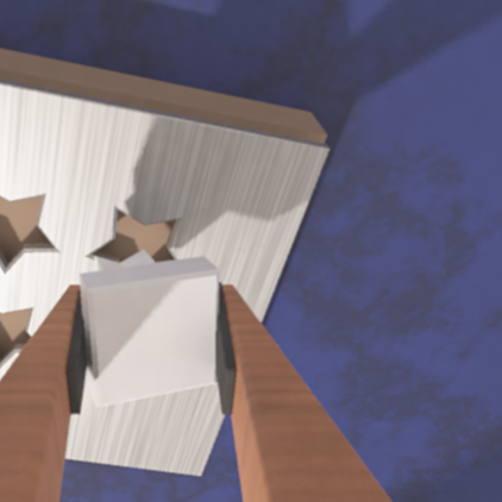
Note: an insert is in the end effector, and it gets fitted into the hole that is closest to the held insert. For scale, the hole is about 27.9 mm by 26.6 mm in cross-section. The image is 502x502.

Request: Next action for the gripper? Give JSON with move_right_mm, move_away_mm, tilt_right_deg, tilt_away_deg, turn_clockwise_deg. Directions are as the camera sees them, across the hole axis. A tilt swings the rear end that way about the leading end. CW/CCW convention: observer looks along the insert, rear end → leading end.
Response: {"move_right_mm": 4.7, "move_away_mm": -2.8, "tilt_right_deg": -16, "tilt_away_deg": 13, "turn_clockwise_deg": 11}
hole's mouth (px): (139,251)
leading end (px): (121,284)
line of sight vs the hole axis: 31.4 degrees

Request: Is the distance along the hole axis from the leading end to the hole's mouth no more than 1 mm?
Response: no
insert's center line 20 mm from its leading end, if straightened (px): (117,330)
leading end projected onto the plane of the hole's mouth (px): (123,258)
